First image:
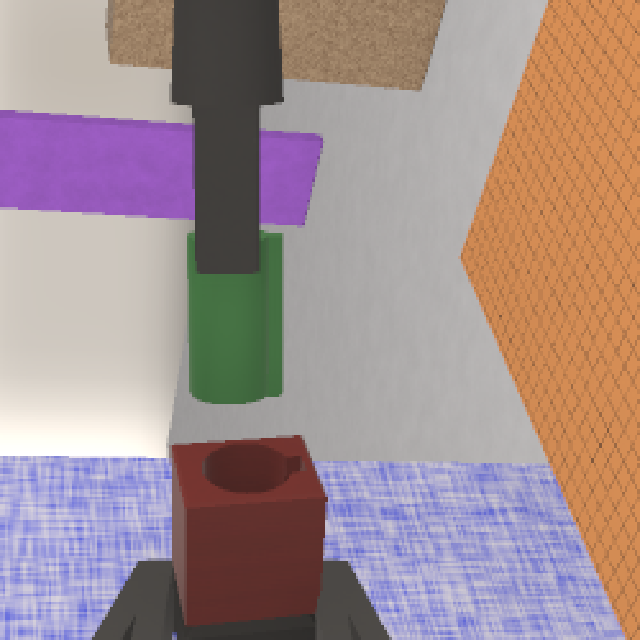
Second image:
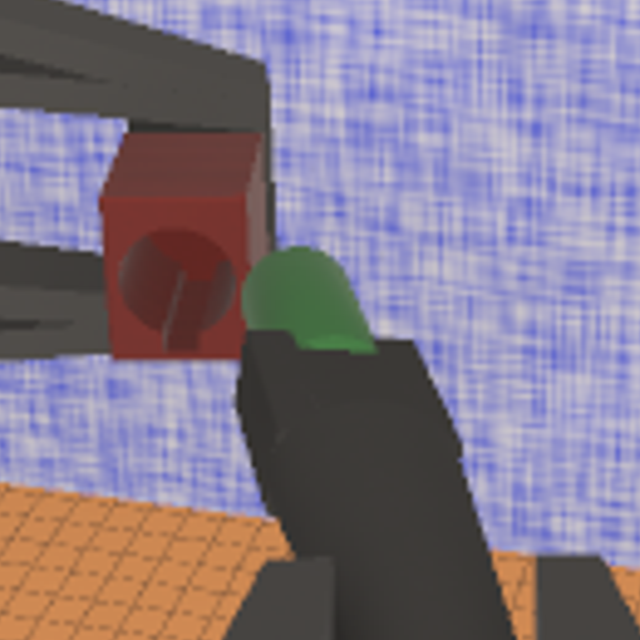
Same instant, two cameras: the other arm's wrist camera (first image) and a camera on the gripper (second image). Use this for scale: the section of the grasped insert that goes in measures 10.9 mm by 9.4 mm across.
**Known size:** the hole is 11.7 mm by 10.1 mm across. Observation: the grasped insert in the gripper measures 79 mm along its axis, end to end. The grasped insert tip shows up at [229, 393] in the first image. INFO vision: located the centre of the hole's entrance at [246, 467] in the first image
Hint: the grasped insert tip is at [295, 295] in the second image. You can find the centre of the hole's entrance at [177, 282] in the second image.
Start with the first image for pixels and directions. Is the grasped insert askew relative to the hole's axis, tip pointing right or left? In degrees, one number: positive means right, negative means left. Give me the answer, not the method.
2
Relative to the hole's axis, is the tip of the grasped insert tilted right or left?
right
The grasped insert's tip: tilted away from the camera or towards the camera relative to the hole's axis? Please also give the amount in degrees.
12° towards
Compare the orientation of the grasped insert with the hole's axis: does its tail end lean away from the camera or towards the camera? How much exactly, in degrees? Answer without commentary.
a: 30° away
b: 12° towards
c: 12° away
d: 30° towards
c
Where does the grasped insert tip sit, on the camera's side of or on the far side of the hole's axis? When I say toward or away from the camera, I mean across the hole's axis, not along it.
far side
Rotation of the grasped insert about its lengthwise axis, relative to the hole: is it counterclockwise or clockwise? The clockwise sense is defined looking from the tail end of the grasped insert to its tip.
clockwise
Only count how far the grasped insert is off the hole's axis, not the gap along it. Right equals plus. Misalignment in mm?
-2.2 mm
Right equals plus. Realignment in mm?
2.2 mm
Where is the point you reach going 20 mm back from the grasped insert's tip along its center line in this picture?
[228, 224]
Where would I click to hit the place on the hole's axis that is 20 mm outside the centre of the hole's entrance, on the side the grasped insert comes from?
[251, 307]
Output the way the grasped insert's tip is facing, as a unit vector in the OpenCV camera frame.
[0.00, 0.95, 0.31]
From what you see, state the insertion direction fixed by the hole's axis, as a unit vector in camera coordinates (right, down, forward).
[-0.03, 0.86, 0.51]
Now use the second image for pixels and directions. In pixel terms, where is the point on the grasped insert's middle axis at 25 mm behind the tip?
[344, 426]
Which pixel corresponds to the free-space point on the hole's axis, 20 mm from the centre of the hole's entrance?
[147, 381]
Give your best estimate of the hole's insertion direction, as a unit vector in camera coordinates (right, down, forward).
[-0.01, -0.40, 0.92]
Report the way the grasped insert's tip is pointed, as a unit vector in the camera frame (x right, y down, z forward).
[-0.23, -0.39, 0.89]
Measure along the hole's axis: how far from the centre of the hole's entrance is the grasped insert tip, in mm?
3.7 mm
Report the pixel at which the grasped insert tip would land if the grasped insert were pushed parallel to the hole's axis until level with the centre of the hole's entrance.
[298, 278]
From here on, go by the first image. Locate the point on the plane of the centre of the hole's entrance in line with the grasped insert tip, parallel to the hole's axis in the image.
[229, 420]
